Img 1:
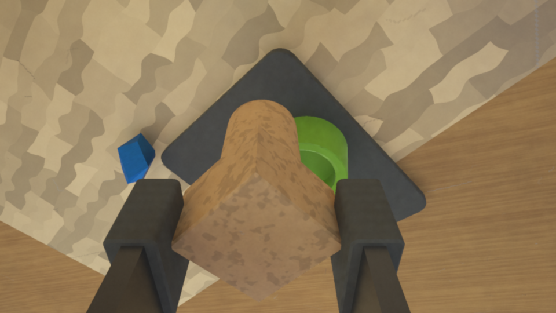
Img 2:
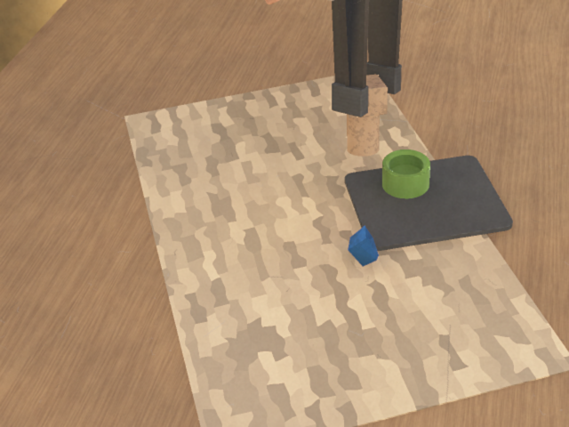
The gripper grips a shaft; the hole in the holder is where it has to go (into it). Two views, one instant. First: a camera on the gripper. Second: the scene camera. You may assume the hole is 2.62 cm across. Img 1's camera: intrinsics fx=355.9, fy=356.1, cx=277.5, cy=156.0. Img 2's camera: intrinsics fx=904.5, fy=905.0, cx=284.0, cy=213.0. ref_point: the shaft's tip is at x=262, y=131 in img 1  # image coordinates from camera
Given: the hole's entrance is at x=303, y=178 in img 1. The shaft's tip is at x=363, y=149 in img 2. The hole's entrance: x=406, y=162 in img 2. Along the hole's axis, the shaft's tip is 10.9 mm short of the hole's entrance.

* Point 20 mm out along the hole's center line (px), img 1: x=298, y=213
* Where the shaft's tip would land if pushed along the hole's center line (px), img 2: x=363, y=161
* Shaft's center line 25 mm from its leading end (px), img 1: x=260, y=173
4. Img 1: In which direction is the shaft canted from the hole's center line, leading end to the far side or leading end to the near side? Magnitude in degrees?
7° to the far side
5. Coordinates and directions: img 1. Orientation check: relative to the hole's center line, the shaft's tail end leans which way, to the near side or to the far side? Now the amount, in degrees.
7° to the near side
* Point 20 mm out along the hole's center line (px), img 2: x=407, y=140
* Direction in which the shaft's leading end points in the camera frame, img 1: [-0.02, -0.54, 0.84]
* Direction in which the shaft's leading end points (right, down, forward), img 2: [0.04, 0.88, 0.48]
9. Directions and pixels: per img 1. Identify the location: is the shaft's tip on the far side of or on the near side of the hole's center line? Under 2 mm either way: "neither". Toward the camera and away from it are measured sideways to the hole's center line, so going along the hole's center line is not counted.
Near side
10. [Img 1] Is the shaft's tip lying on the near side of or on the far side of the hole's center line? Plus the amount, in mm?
26.3 mm to the near side
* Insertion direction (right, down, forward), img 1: [0.15, -0.61, 0.78]
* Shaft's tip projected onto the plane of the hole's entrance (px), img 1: x=267, y=115
